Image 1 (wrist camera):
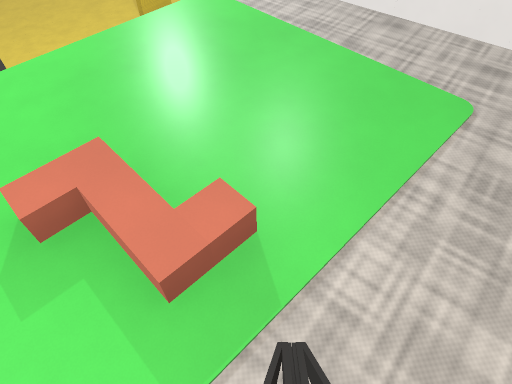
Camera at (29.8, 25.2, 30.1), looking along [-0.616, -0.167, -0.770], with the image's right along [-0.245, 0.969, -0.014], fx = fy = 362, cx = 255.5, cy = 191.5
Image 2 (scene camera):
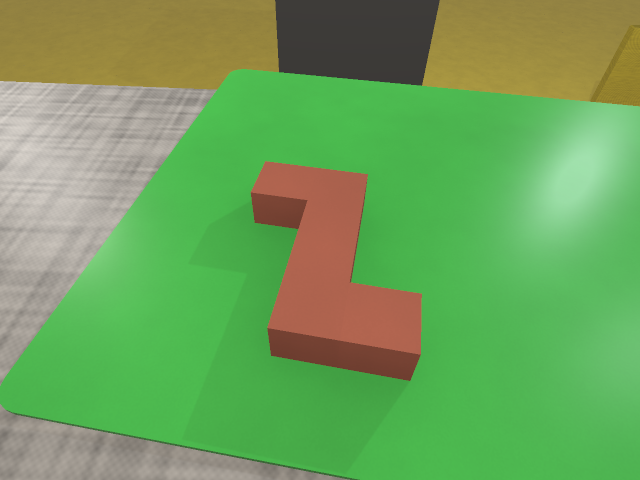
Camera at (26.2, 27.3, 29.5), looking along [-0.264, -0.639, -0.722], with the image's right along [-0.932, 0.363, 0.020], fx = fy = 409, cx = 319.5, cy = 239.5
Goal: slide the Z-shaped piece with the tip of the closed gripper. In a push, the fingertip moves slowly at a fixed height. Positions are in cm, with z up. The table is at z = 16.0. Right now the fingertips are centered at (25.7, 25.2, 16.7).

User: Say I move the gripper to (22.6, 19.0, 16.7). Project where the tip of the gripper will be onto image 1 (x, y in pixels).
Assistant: (164, 240)

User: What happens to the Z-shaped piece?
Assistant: It slides along with almost no turn.

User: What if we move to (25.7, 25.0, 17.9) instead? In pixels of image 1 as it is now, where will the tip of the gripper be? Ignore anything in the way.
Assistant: (287, 335)

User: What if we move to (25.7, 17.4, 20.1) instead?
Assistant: (56, 253)
